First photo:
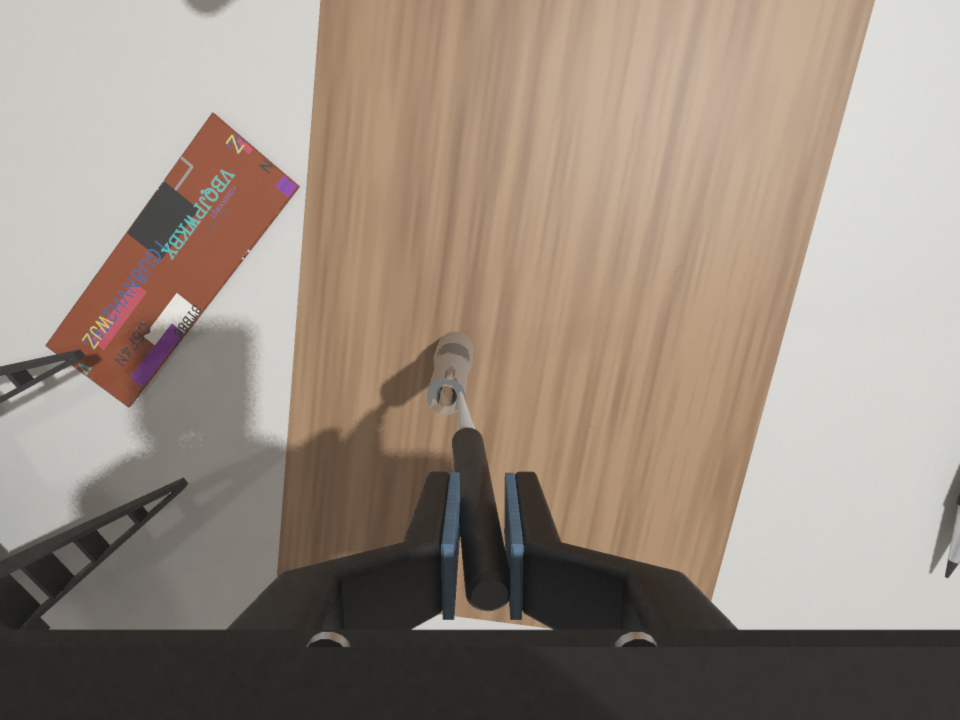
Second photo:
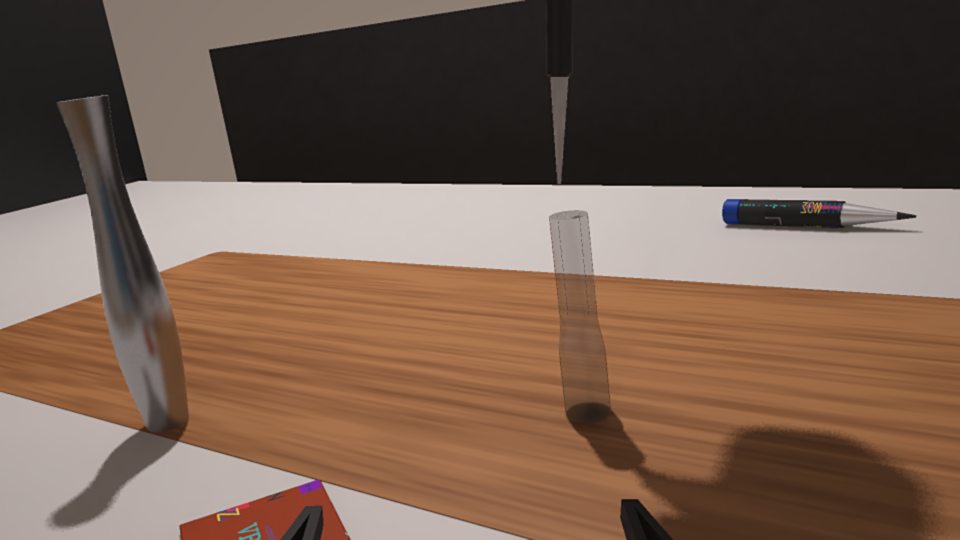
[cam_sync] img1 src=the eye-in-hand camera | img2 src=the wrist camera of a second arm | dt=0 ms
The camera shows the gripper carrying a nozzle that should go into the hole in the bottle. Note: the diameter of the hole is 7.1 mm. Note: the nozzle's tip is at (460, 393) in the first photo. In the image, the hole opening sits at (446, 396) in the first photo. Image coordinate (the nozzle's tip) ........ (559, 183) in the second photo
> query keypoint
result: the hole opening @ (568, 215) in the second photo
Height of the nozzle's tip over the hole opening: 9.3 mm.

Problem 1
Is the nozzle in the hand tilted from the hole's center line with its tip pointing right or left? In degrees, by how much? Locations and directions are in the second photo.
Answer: Left, 6°
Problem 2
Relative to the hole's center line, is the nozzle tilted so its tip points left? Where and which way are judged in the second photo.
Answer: Yes
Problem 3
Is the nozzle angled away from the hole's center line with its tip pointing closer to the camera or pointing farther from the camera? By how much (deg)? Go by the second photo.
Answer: Closer, 3°
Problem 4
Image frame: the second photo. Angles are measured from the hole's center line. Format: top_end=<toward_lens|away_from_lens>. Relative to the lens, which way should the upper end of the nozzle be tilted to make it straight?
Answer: top_end=toward_lens
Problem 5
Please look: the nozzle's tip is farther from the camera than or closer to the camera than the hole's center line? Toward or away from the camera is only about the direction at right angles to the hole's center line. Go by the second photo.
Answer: Farther
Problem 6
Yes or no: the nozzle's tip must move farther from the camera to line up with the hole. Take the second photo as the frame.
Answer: No
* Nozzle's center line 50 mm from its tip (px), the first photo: (471, 469)
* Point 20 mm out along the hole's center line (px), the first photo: (442, 416)
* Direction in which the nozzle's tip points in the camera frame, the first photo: [-0.09, -0.32, 0.94]
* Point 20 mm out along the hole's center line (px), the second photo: (562, 153)
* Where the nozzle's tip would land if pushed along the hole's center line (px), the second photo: (562, 211)
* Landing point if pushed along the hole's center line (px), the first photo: (461, 384)
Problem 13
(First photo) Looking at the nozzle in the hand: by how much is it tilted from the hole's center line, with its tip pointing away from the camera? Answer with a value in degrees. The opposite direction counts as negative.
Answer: -4
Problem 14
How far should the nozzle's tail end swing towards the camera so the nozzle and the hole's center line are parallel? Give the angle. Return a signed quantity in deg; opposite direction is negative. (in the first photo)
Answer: 4
